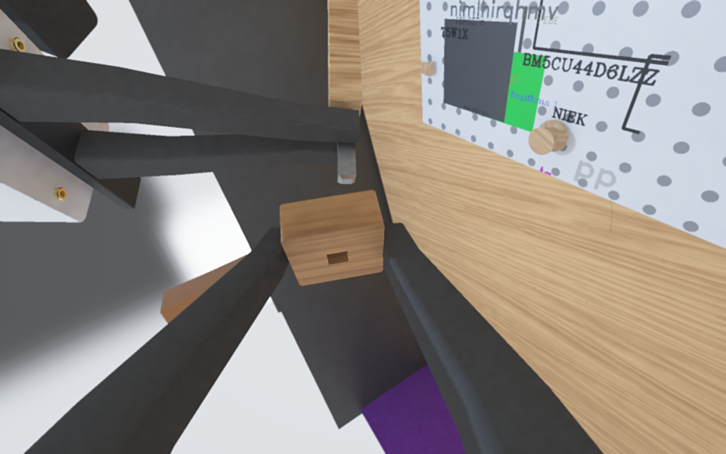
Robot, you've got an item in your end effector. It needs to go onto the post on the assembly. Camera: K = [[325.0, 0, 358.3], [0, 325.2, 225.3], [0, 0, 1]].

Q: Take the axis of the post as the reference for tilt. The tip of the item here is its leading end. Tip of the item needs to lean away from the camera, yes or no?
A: No

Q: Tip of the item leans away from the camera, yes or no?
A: Yes

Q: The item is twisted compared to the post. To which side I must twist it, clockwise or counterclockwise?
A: Clockwise

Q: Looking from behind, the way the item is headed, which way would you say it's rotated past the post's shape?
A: Counterclockwise.

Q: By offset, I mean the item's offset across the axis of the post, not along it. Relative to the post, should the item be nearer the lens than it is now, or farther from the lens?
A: Nearer

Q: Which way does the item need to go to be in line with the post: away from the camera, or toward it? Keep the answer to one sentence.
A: It needs to go toward the camera.

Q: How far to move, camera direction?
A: 1.7 mm toward the camera.

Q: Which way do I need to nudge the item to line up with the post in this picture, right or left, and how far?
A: Right, 5.7 mm

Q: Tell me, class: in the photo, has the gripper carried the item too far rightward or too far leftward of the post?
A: It has carried it too far leftward.

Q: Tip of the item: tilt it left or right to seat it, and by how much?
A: Right by 7°
